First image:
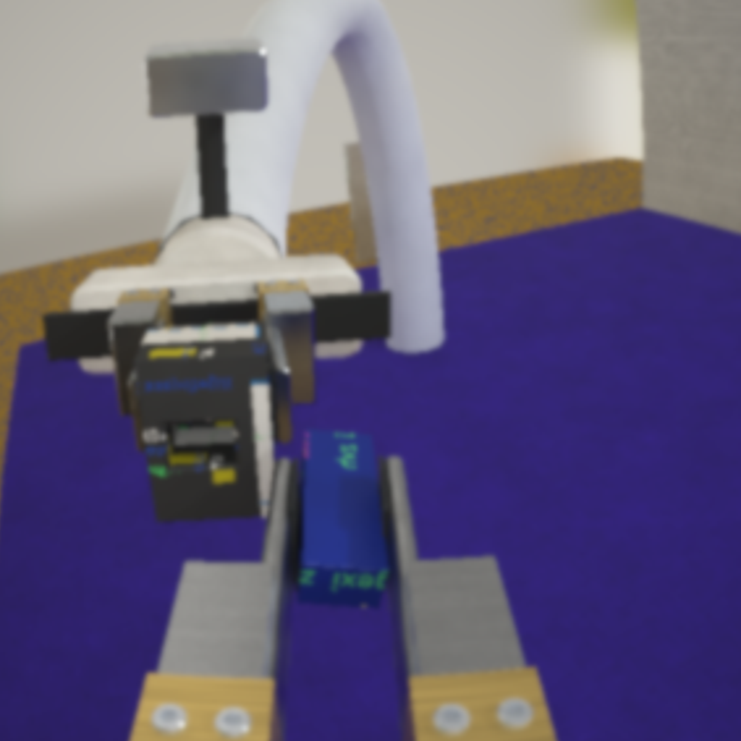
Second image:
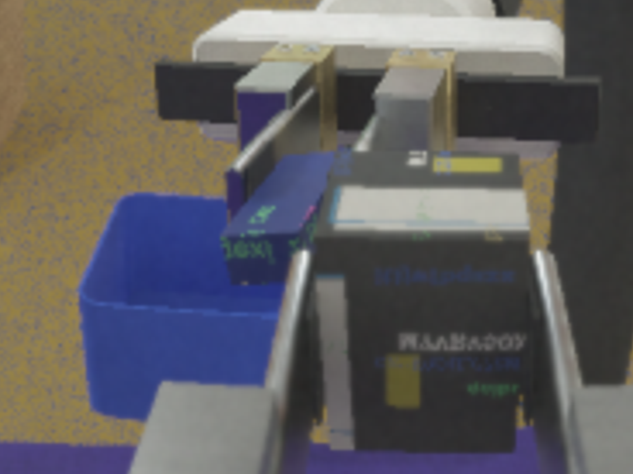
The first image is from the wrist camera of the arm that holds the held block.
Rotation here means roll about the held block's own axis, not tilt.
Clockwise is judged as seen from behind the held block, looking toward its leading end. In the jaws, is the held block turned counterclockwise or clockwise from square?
clockwise
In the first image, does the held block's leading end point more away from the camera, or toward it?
away
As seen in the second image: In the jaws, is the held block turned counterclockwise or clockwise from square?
counterclockwise
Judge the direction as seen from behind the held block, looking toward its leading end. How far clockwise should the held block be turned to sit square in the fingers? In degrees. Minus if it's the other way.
-8
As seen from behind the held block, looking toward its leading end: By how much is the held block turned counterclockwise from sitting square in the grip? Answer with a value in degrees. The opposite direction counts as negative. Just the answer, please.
-8
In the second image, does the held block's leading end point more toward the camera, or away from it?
toward
